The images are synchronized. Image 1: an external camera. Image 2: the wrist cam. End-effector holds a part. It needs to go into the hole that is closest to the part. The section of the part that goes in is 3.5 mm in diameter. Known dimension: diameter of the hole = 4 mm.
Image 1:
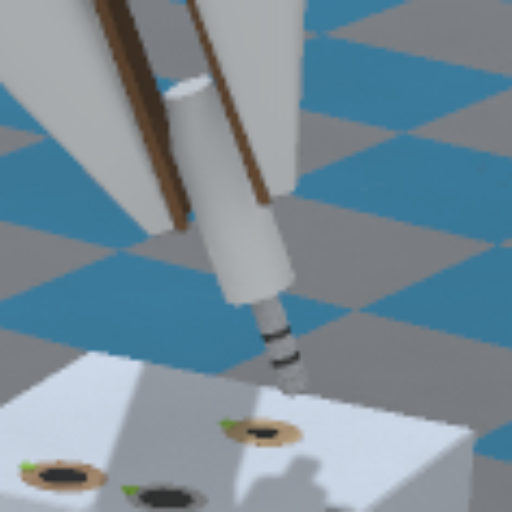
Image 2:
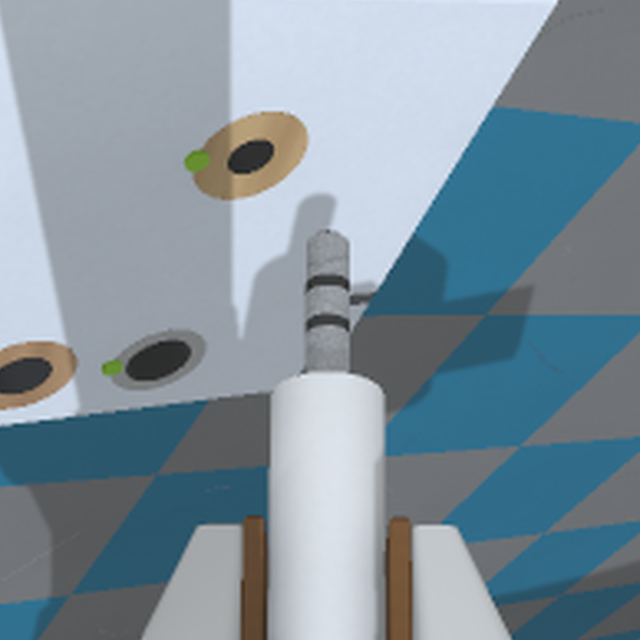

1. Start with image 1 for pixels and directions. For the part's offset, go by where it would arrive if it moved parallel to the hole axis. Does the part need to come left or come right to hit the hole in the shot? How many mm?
Left, 3.8 mm
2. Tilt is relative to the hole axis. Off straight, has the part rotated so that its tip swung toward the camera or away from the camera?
Away from the camera
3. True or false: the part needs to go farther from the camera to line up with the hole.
True
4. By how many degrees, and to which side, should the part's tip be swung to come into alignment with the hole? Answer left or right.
22 degrees, left
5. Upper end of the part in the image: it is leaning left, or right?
left
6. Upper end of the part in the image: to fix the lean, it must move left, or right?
right
